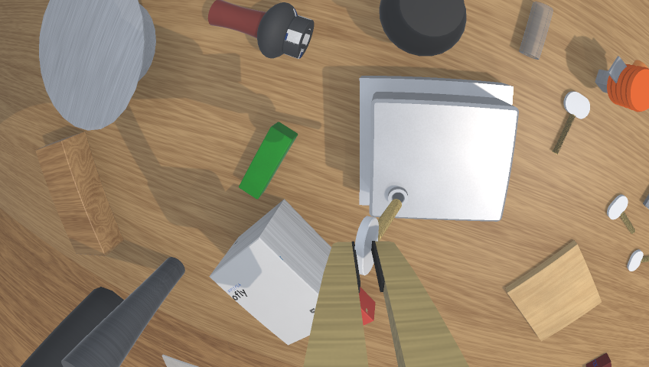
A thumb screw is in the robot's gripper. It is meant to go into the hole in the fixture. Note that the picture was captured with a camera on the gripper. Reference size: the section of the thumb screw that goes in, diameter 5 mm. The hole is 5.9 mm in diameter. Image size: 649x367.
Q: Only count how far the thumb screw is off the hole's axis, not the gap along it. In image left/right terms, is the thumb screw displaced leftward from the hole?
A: Yes

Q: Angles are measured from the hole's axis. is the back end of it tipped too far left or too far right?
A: left

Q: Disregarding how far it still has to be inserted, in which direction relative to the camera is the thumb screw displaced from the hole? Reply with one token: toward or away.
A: toward

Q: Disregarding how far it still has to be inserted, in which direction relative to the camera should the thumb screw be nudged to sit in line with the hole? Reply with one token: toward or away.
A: away
